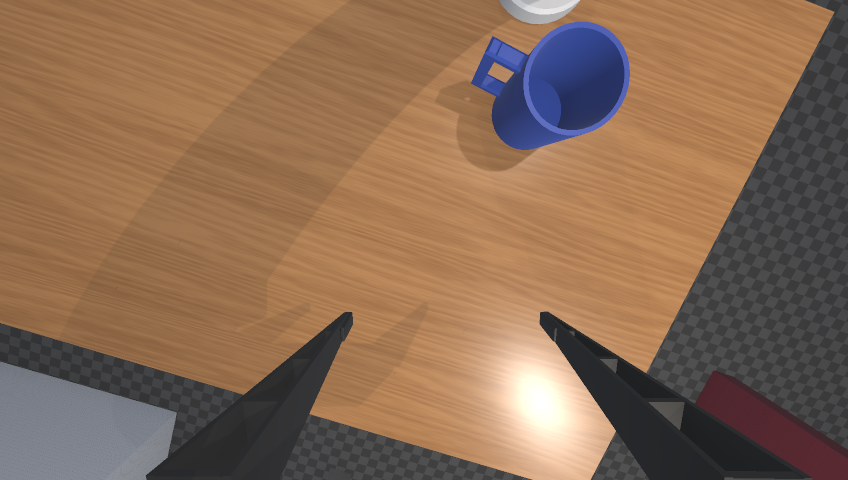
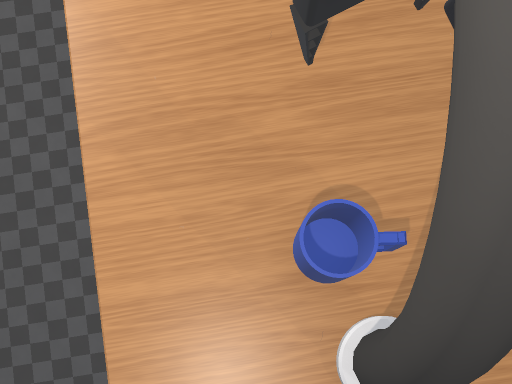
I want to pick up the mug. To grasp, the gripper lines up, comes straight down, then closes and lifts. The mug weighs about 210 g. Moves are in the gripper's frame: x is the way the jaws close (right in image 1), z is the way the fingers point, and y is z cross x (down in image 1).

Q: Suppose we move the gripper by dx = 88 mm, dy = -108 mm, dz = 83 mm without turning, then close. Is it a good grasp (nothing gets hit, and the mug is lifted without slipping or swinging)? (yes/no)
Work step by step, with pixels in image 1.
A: Open fingertips: (493, 129) and (629, 128)
Their height above the table: 86 mm
Way in: clear.
The fingers overlap it by 16 mm from their tips.
They meet a corner or a slope.
That's too steep for friction to hold.
Answer: no

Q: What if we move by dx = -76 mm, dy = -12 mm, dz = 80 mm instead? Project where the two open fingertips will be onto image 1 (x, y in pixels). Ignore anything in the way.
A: (278, 259) and (405, 259)

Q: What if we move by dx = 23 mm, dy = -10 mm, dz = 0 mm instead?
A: (396, 300) and (585, 300)

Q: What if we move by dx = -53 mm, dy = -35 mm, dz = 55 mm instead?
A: (291, 235) and (436, 234)

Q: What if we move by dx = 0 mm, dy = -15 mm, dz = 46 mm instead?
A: (367, 267) and (516, 267)
